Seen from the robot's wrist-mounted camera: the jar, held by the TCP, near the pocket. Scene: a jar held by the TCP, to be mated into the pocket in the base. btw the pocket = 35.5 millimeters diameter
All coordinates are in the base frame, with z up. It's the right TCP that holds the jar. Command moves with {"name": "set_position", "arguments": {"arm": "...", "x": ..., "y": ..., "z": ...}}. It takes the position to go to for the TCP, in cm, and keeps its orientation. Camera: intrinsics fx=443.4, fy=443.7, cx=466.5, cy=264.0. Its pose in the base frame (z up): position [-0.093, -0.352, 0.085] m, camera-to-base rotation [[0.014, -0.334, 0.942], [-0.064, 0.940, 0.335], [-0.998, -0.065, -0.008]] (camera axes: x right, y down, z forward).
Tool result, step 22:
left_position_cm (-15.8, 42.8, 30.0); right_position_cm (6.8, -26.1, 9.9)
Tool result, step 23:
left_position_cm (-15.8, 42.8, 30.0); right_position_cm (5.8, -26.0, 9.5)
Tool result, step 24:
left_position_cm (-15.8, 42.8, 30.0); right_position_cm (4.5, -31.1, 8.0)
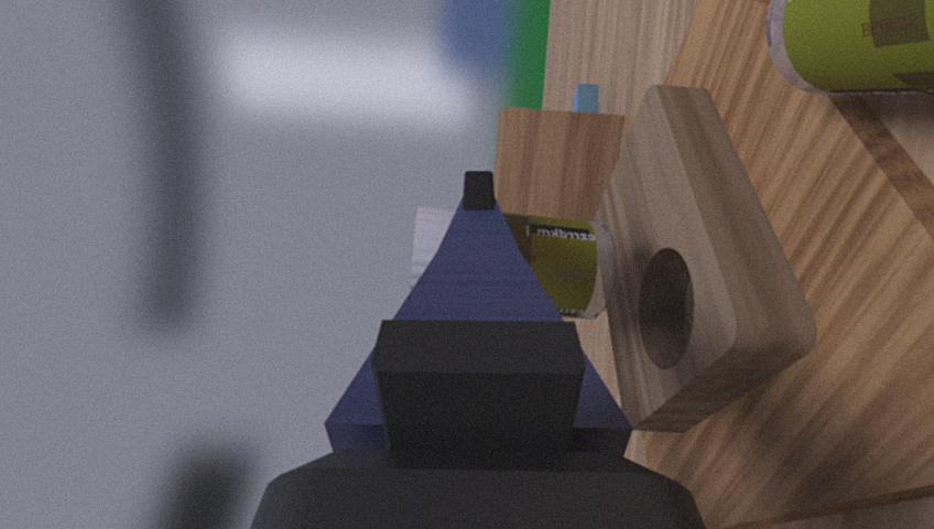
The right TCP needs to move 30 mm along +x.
{"name": "set_position", "arguments": {"arm": "right", "x": 7.5, "y": -31.1, "z": 8.0}}
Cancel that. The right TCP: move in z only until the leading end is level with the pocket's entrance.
{"name": "set_position", "arguments": {"arm": "right", "x": 4.5, "y": -31.1, "z": 6.3}}
